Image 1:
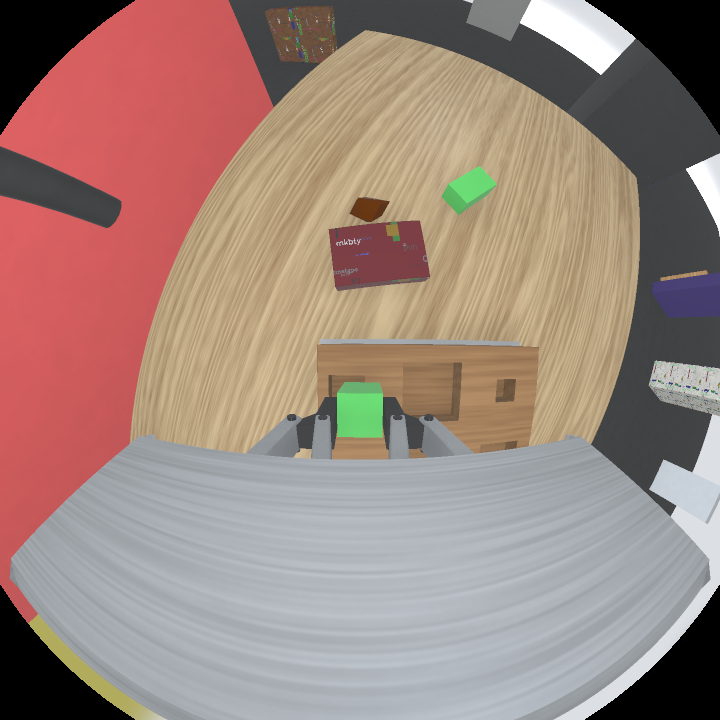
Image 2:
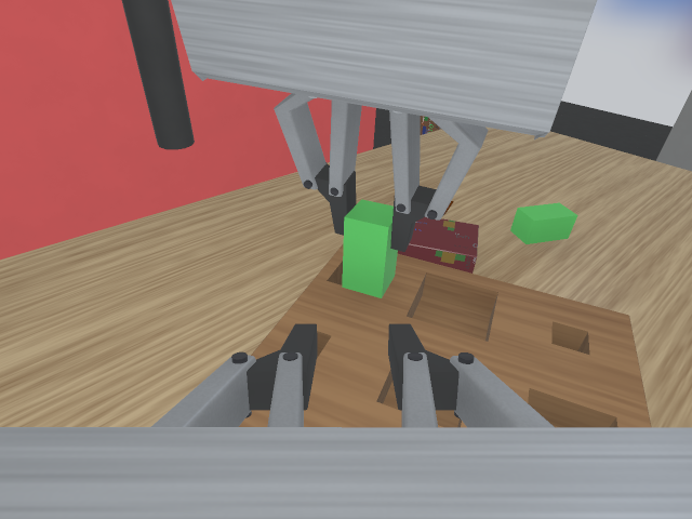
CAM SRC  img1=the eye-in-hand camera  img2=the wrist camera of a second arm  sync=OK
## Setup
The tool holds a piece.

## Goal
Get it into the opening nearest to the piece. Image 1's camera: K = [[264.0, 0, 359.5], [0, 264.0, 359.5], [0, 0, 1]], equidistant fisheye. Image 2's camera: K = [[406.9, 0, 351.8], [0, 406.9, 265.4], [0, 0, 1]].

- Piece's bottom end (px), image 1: [362, 399]
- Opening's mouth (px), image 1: [346, 393]
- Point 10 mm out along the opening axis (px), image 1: [345, 396]
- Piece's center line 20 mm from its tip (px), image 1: [361, 405]
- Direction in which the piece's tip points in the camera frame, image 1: [0.03, -0.04, 1.00]
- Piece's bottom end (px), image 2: [369, 281]
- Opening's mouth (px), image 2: [354, 274]
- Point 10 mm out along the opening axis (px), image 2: [355, 261]
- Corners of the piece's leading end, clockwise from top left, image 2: [357, 266], [394, 275], [381, 298], [342, 287]
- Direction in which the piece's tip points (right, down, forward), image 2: [-0.04, 0.83, 0.56]
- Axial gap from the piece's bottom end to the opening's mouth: 1 mm
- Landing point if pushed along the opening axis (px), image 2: [368, 283]
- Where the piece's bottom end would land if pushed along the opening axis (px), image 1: [362, 398]

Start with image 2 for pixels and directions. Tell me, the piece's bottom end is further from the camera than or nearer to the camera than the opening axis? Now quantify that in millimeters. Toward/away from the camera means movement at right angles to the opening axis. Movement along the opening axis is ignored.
Nearer, 7 mm

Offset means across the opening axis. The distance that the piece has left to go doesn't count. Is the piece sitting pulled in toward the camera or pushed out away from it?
Pulled in toward the camera, 7 mm.

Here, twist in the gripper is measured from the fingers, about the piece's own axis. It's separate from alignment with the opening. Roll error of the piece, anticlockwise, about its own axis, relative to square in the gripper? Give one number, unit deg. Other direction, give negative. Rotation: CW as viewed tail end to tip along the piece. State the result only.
0

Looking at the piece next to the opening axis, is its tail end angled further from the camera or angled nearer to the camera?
Further

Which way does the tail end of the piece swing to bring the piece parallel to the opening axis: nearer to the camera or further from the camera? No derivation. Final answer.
Nearer

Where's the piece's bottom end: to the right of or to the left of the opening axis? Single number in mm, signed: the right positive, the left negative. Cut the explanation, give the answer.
9

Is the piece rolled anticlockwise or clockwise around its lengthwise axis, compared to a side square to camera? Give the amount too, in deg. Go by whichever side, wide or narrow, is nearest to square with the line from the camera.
Clockwise, 18°

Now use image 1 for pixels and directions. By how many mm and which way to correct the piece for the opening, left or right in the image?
11 mm left

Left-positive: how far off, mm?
-11 mm
